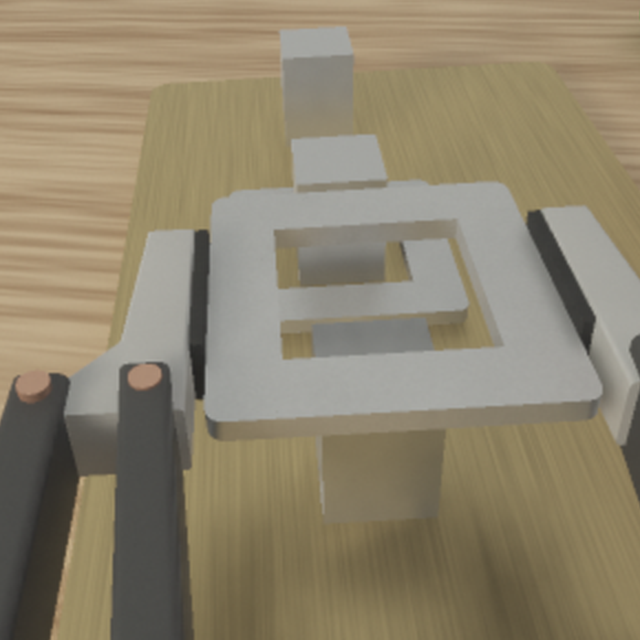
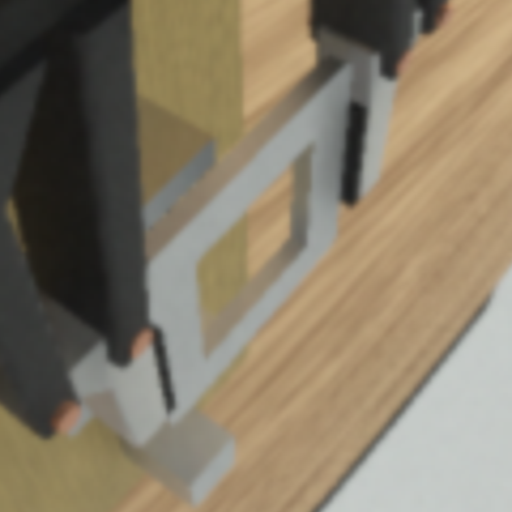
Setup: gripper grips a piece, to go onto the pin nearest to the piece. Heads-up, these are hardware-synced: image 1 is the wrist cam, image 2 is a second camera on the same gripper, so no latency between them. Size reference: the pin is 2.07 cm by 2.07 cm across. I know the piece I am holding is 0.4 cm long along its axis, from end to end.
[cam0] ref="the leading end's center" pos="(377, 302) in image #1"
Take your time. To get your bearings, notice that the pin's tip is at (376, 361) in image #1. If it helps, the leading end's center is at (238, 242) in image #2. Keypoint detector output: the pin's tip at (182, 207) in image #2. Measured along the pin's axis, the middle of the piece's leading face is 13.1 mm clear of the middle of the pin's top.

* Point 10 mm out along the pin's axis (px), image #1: (377, 317)
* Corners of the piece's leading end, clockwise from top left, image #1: (213, 216), (502, 199), (603, 421), (206, 444)
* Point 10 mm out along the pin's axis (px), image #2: (224, 234)
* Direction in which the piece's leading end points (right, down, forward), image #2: [-0.77, -0.50, 0.39]
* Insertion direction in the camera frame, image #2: [-0.77, -0.50, 0.39]
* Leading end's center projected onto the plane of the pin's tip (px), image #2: (182, 207)
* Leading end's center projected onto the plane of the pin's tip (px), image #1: (376, 361)
